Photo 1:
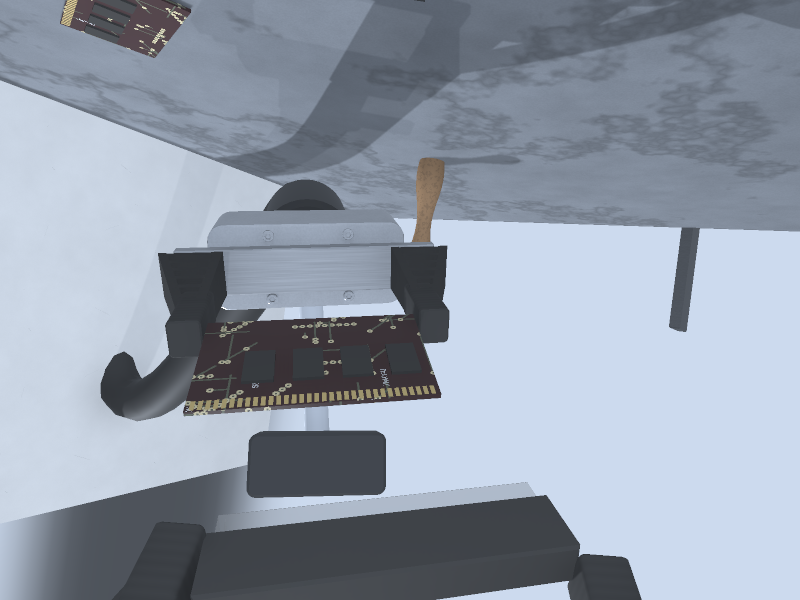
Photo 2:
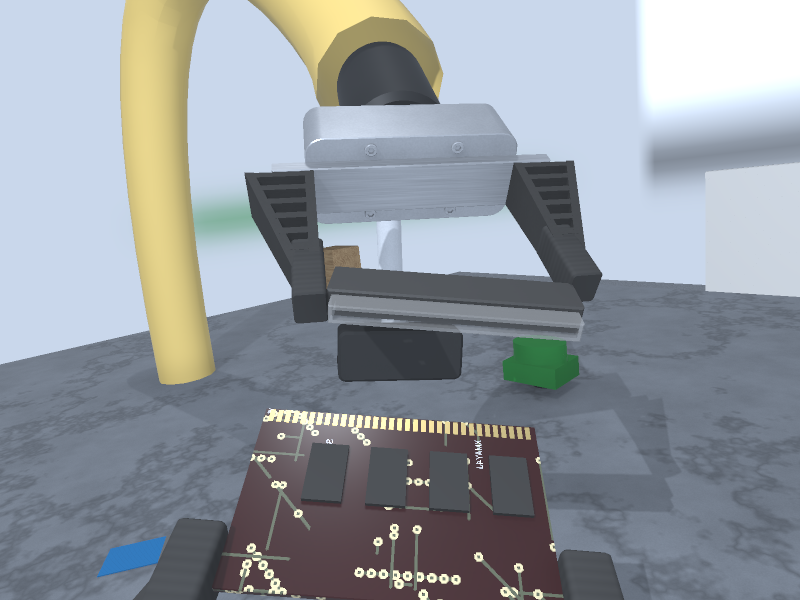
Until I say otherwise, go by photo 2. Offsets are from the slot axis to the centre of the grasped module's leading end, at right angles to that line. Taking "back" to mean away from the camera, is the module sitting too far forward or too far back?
too far back

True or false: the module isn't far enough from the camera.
False

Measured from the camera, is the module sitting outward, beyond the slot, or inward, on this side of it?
Outward

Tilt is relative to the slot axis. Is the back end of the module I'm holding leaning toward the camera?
No.

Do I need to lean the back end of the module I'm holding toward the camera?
Yes.

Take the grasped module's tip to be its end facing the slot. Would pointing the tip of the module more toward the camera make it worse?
Yes

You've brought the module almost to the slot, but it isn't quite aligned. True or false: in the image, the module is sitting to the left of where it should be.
True

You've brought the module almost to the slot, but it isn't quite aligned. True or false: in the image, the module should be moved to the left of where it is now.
False
